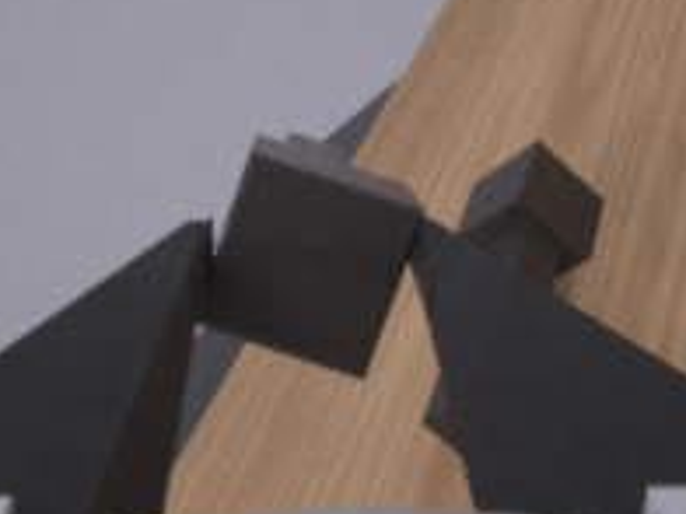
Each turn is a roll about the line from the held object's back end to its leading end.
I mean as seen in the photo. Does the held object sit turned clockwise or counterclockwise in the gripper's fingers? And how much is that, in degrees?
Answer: 20 degrees clockwise
